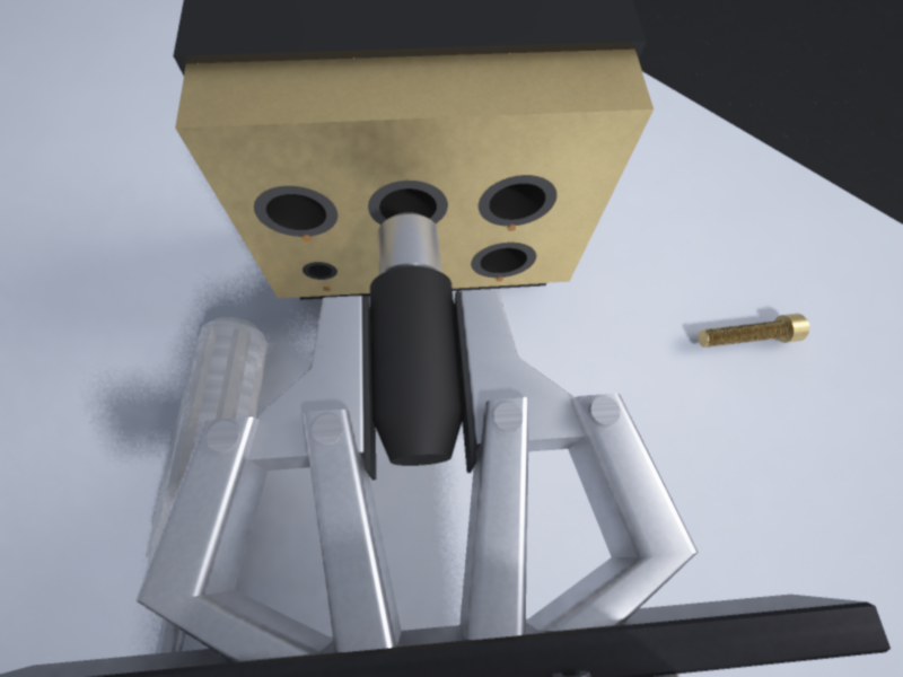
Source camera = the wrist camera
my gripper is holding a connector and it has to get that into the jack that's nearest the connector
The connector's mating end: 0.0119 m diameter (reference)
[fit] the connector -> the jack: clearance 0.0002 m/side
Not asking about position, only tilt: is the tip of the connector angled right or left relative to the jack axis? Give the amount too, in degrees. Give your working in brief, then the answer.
Tip at (407, 225)
30 mm back along its center line: (415, 369)
If it were straight, that would be at (415, 369)
The difference has a component of 0.0 px right
At about 5.77 px/mm, that's 0.0 / 5.77 = 0.0 mm
Its rear end leans asin(0.0 / 30) = 0° that way
Answer: 0°
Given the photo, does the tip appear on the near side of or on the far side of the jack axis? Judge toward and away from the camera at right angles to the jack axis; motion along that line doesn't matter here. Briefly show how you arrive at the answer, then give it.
Tip at (407, 225), jack at (408, 207)
Gap along the axis ≈ 8.5 mm
Pushed straight in, it lands at (405, 191)
Its miss has a component of 16.5 px to the near side
Scale that way ≈ 3.14 px/mm
Offset = 16.5 / 3.14 = 5.3 mm
Answer: near side
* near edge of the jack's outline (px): (407, 188)
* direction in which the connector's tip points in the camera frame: [-0.08, -0.92, 0.39]
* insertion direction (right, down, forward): [-0.08, -0.92, 0.39]
